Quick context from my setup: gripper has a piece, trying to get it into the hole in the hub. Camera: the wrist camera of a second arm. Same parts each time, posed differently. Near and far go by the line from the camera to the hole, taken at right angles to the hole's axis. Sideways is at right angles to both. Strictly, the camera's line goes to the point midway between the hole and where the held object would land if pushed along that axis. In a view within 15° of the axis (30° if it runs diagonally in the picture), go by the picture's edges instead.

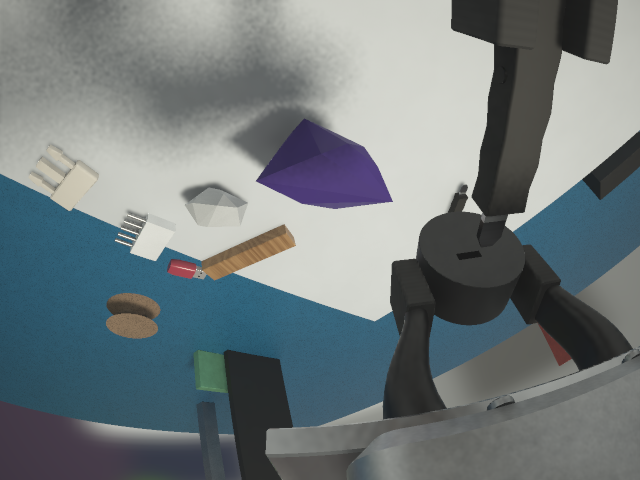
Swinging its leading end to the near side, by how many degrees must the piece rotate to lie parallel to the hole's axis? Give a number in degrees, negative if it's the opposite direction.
0.0
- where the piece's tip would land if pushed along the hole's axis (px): [478, 270]

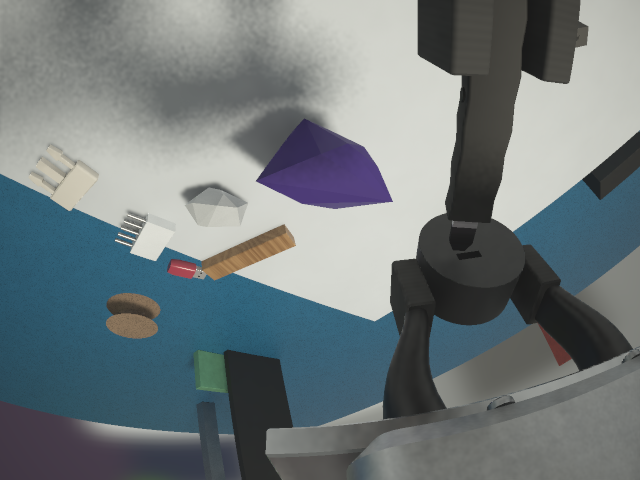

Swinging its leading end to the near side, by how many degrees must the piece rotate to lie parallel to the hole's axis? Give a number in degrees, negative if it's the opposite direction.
0.0
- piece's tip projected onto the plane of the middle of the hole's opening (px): [456, 256]
